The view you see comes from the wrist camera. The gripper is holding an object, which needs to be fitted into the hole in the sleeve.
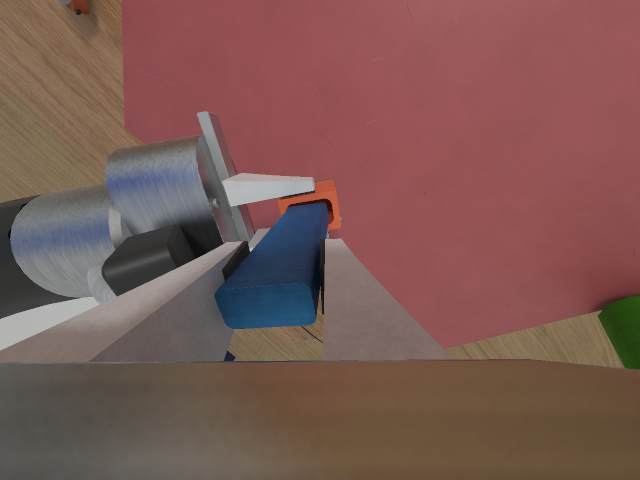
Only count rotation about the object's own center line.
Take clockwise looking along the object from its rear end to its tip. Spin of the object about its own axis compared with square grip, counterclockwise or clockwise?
Counterclockwise

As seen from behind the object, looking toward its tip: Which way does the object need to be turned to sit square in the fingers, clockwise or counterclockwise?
Clockwise
